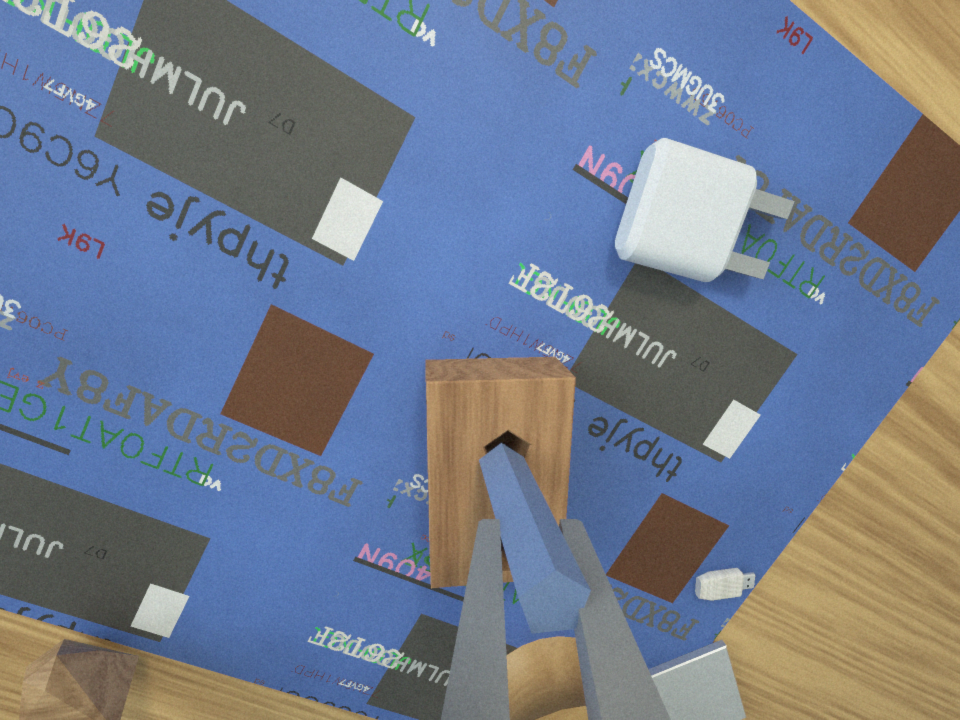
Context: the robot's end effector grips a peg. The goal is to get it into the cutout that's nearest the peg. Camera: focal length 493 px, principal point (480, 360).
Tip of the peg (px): (501, 465)
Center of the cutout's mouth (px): (507, 453)
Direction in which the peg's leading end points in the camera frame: [-0.12, -0.22, 0.97]
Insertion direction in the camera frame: [-0.12, -0.28, 0.95]
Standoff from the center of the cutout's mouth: 2.1 mm
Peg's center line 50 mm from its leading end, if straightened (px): (534, 562)
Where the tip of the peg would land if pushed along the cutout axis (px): (500, 462)

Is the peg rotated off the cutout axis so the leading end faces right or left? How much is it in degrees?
Left, 1°

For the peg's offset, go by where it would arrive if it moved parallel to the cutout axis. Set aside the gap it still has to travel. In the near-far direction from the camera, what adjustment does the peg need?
Move it nearer the camera.

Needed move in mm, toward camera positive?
2.3 mm

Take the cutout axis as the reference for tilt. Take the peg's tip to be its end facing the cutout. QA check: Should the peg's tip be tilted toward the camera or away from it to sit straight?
The tip should be tilted 3° toward the camera.

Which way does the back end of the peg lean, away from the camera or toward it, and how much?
Toward the camera, 3 degrees.
